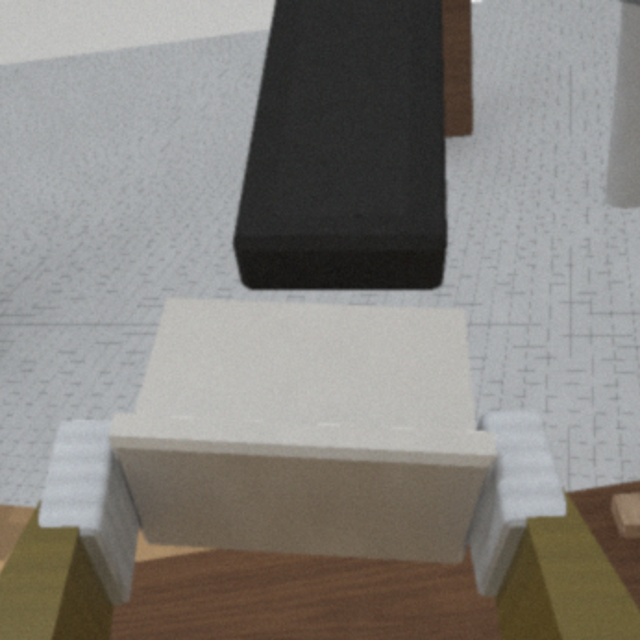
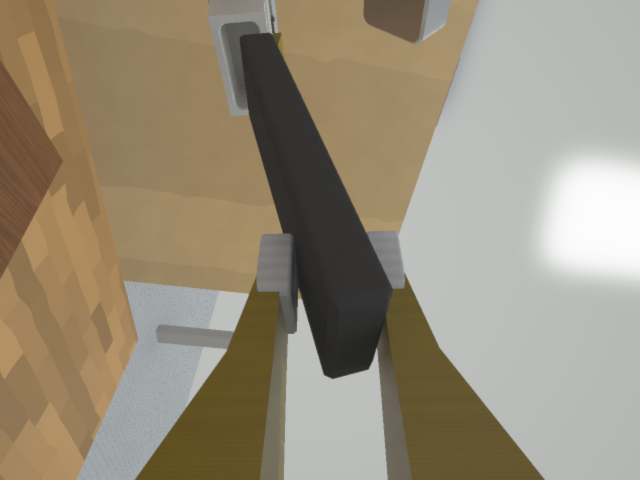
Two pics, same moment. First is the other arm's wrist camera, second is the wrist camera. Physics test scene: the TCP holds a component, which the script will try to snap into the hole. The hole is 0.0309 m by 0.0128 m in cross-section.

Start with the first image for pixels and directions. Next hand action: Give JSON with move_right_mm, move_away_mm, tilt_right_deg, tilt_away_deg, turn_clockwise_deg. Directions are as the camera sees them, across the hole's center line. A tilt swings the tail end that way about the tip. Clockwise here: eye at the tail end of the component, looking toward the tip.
{"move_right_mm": -2.4, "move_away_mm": 4.9, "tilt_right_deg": 0, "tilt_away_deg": 8, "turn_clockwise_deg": -3}
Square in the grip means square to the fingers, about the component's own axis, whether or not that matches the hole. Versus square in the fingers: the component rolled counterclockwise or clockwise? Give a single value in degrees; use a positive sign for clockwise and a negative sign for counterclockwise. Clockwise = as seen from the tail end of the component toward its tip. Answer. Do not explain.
3.3
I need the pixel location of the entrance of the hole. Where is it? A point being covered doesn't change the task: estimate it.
(313, 356)
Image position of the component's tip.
(338, 270)
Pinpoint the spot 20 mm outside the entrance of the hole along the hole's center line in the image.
(322, 260)
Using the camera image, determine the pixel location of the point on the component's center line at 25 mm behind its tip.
(347, 148)
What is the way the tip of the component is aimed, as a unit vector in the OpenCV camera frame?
[-0.09, 0.86, -0.50]
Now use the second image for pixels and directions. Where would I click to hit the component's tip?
(259, 77)
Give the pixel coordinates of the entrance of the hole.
(246, 69)
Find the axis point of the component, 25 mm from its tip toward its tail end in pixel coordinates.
(274, 117)
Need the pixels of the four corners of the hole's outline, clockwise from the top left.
(218, 24), (257, 21), (270, 106), (236, 109)
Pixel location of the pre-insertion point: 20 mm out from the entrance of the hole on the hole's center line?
(246, 99)
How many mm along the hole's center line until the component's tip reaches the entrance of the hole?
11.8 mm
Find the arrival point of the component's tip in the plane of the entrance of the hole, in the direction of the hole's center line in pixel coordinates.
(258, 60)
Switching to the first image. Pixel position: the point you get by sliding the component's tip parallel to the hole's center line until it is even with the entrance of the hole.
(334, 330)
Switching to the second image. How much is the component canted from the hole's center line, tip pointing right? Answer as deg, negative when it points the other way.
-8.1
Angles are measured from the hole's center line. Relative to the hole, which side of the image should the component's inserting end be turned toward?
Right
